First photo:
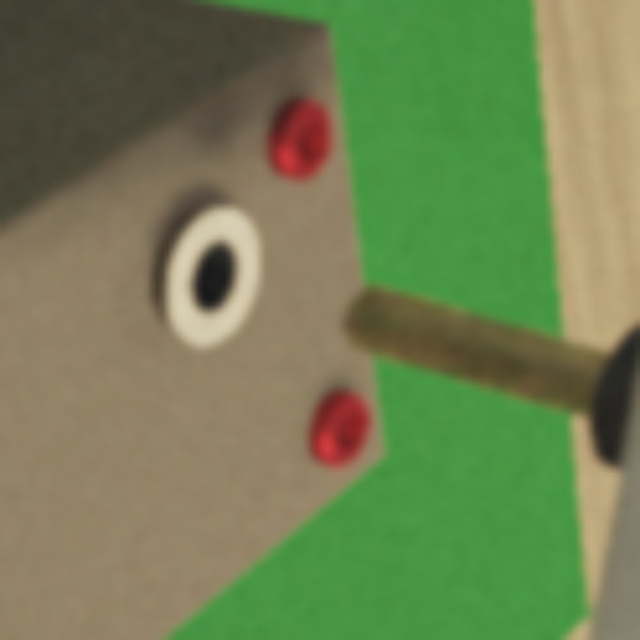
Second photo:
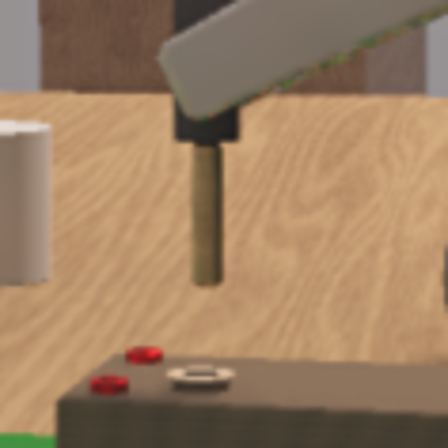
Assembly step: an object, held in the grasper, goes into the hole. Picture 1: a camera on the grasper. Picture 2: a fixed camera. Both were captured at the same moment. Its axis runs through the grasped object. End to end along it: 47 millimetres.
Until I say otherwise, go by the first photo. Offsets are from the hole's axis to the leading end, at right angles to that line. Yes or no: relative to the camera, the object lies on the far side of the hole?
No

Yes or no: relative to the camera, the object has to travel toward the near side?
No

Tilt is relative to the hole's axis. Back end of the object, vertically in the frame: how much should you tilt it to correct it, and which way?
3°, up

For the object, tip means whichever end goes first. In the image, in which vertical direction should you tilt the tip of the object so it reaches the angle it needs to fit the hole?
Down

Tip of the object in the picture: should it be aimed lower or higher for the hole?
lower
